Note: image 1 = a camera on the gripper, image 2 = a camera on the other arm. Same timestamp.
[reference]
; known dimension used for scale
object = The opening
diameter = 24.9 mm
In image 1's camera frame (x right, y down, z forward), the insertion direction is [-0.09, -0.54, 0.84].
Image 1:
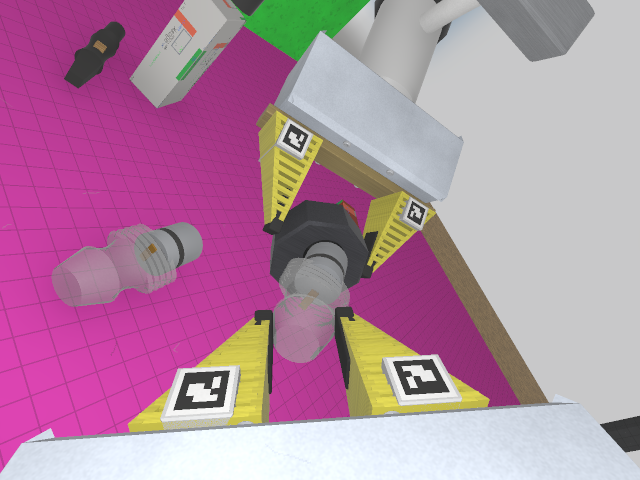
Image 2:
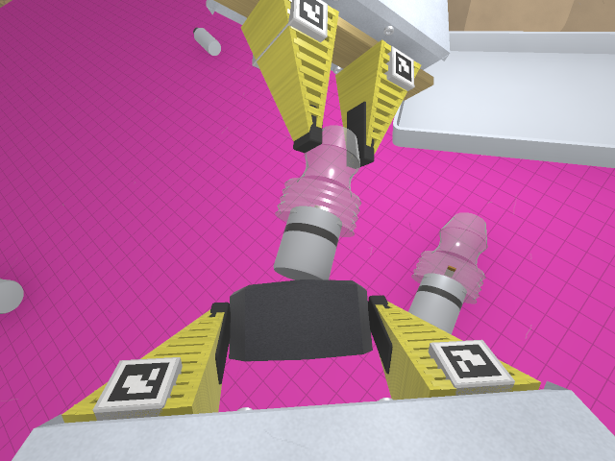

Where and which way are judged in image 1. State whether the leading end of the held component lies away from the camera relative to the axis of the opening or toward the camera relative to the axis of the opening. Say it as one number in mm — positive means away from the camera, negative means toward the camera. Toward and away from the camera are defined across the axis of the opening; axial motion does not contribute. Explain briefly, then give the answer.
Image 1: tip at (326, 260), opening at (323, 257)
Image 2: tip at (300, 276), opening at (301, 287)
Let g be the gap along the axis, d the offset away from image 1's camera, and s the offset to the right in image 1
s ≈ 1.5 mm
In image 1 it looks 1.7 mm out along the axis: 0.59 g + 0.81 d = 1.7
In image 2 it looks 4.6 mm out along the axis: 0.99 g - 0.09 d + 0.09 s = 4.6
Solving: g = 4.4 mm, d = -1.1 mm
Answer: -1.1
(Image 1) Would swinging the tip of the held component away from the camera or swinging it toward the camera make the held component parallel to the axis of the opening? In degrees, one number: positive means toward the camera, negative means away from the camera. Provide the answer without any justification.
11
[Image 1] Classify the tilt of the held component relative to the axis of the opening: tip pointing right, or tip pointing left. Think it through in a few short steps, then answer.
Tip at (326, 260)
50 mm back along its center line: (308, 311)
If it were straight, that would be at (339, 324)
The difference has a component of 27.5 px left
At about 2.21 px/mm, that's 27.5 / 2.21 = 12.4 mm
Its rear end leans asin(12.4 / 50) = 14° that way, so its tip points right
Answer: right
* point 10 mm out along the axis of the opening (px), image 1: (325, 268)
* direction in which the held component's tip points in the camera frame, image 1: [0.18, -0.40, 0.90]
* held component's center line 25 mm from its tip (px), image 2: (314, 223)
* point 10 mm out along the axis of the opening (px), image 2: (300, 264)
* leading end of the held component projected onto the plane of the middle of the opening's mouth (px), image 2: (300, 287)
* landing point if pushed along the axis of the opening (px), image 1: (326, 255)
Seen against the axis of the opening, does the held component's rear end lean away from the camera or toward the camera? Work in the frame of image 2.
away
